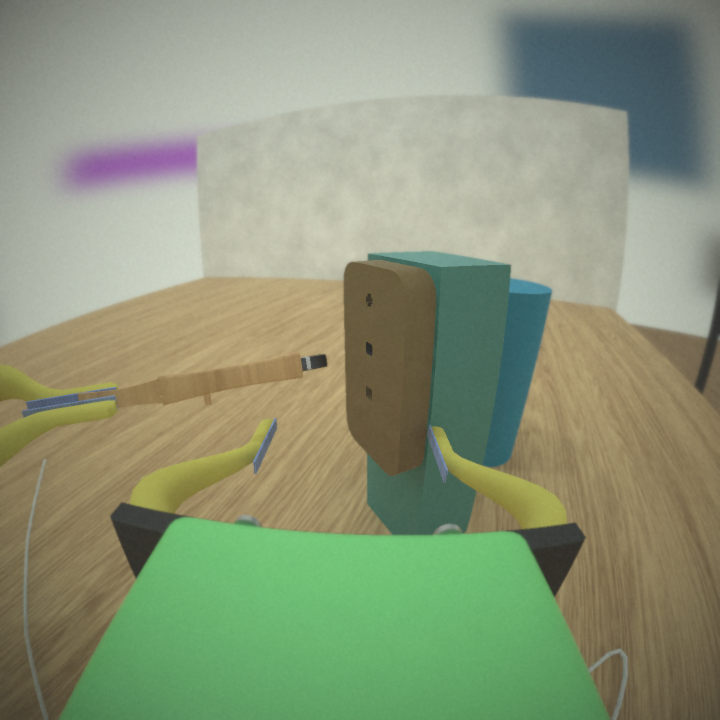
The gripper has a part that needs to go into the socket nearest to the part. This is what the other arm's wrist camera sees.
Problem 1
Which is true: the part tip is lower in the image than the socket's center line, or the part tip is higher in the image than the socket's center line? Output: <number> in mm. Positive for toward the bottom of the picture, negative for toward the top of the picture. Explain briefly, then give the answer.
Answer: Tip at [324, 360], socket at [369, 349]
Gap along the axis ≈ 18.3 mm
Pushed straight in, it lands at [371, 350]
Its miss has a component of 2.4 px toward the bottom of the picture
Scale that way ≈ 2.81 px/mm
Offset = 2.4 / 2.81 = 0.9 mm
So: 0.9

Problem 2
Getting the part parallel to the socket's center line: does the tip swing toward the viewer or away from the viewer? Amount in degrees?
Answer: 8° toward

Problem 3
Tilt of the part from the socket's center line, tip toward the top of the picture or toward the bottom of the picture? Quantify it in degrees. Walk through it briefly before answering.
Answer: Tip at [324, 360]
50 mm back along its center line: [172, 388]
If it were straight, that would be at [173, 390]
The difference has a component of 2.0 px toward the top of the picture
At about 3.42 px/mm, that's 2.0 / 3.42 = 0.6 mm
Its back end leans asin(0.6 / 50) = 1° that way, so its tip points toward the bottom of the picture
So: 1° down

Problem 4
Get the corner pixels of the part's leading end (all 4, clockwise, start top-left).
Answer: [320, 353], [326, 353], [328, 366], [321, 366]

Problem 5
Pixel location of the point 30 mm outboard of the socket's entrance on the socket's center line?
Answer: [288, 364]

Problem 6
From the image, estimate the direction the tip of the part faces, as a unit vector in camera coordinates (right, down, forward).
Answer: [0.82, -0.16, 0.55]

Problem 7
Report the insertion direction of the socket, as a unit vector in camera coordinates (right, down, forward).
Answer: [0.89, -0.18, 0.43]

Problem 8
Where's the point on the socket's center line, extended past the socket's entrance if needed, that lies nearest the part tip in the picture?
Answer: [321, 358]
